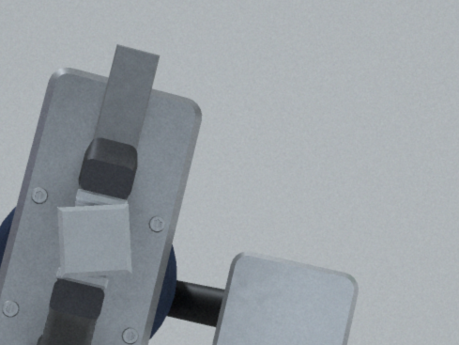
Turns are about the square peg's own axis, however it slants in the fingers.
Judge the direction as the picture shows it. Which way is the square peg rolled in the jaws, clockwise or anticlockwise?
Anticlockwise
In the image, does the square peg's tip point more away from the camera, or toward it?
Toward
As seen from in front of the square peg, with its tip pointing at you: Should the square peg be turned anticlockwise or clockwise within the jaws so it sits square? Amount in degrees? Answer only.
Clockwise, 17°
